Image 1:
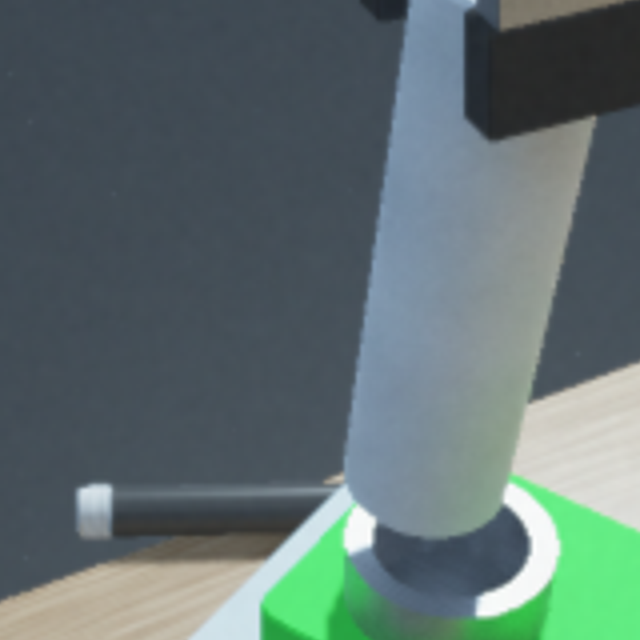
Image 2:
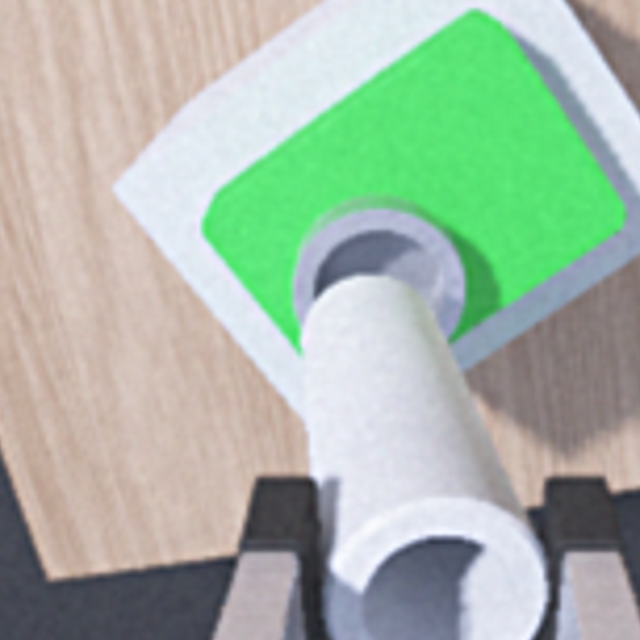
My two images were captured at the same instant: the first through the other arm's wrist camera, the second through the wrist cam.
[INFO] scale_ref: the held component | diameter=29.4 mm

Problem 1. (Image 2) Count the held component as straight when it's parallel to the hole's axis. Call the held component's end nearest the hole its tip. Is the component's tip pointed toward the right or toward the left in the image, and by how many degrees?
Toward the left, 4°
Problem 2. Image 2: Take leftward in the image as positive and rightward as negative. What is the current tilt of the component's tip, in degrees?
4°
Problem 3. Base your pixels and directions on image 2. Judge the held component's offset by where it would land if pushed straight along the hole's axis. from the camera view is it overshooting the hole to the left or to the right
to the left
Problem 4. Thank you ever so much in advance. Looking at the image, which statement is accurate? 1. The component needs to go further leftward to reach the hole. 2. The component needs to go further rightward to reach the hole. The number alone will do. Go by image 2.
2
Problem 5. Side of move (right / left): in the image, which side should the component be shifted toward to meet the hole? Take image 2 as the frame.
Right
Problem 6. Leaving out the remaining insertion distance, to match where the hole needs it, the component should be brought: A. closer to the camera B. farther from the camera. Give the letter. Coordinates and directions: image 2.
A
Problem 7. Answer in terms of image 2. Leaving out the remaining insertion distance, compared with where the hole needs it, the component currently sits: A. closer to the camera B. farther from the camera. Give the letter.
B
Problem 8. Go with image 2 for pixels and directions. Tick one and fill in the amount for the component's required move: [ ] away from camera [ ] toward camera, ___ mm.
Toward camera, 5.3 mm
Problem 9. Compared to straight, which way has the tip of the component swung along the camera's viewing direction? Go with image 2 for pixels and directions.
Away from the camera
